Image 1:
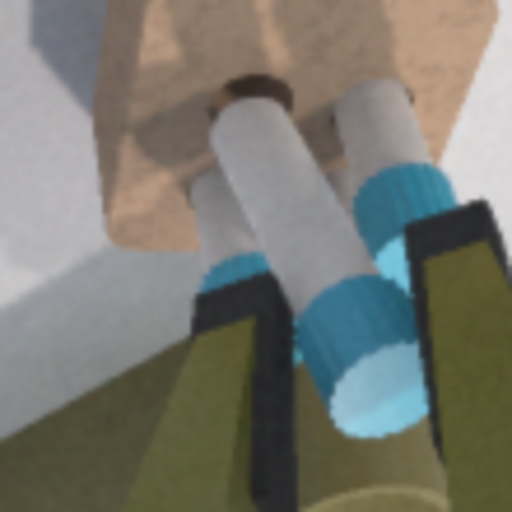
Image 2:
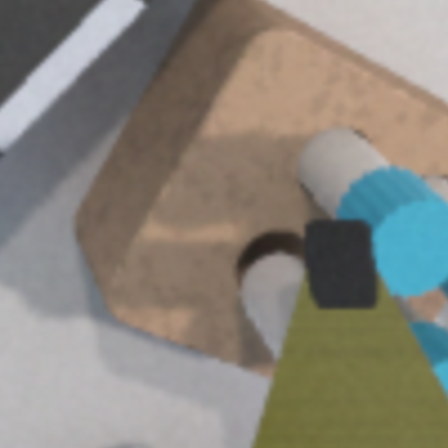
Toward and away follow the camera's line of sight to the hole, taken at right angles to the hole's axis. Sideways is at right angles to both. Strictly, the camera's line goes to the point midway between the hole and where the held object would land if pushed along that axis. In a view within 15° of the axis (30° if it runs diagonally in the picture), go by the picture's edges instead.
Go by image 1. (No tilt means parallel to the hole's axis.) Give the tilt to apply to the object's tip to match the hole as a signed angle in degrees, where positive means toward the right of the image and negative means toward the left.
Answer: +9°

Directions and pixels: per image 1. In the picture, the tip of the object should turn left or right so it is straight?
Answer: right

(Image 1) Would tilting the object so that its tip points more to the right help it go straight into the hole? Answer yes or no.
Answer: yes

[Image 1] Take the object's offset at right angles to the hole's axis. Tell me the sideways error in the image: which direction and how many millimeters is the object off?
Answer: Left, 1.1 mm

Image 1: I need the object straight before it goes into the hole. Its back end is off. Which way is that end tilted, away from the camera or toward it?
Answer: Toward the camera.

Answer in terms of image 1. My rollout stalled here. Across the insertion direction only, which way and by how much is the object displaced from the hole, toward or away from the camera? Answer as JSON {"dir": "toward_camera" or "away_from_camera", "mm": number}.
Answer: {"dir": "toward_camera", "mm": 1.3}
